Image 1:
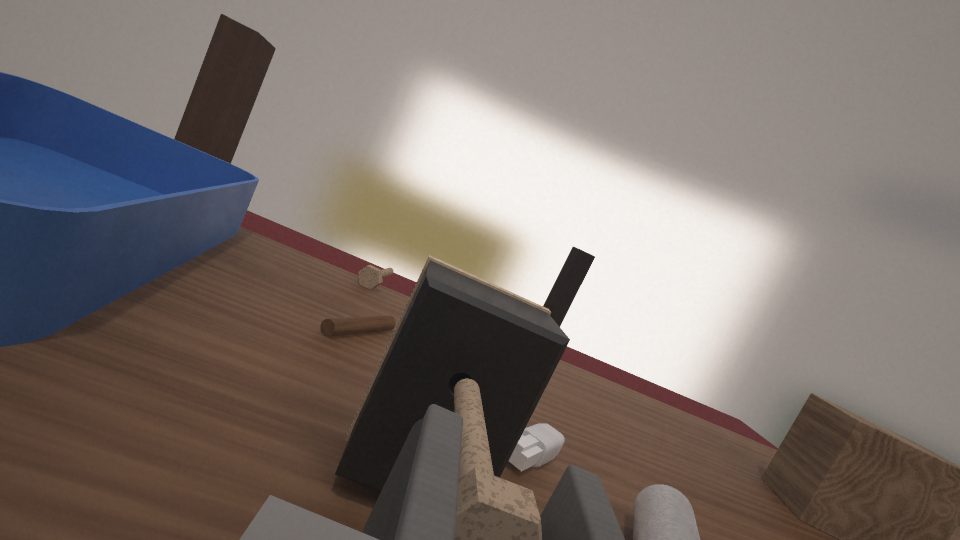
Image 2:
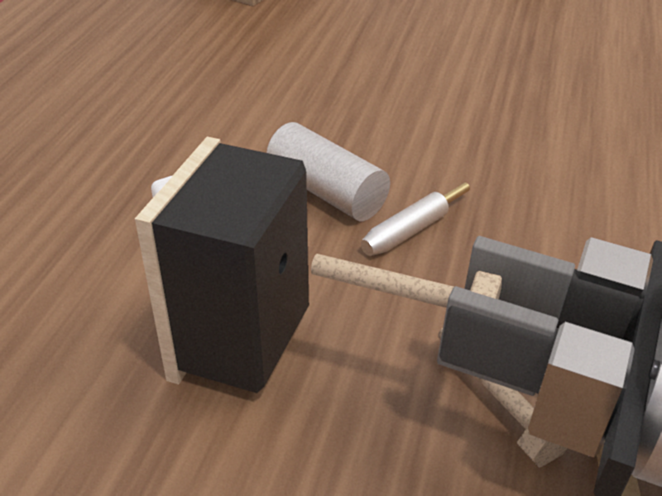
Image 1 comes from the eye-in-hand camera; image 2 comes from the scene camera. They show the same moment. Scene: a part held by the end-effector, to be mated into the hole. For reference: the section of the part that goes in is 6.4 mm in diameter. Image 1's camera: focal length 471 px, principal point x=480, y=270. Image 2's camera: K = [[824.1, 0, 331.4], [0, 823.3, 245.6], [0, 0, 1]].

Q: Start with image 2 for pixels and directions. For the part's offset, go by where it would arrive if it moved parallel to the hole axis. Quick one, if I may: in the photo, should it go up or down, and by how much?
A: Down, 2.1 mm
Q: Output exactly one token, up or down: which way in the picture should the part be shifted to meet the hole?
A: down
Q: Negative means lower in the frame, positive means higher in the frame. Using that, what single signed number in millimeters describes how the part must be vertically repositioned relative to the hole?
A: -2.1 mm
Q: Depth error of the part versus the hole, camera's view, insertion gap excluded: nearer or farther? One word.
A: nearer
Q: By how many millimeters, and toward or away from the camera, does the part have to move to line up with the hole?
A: 2.4 mm away from the camera.
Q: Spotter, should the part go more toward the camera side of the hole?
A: No
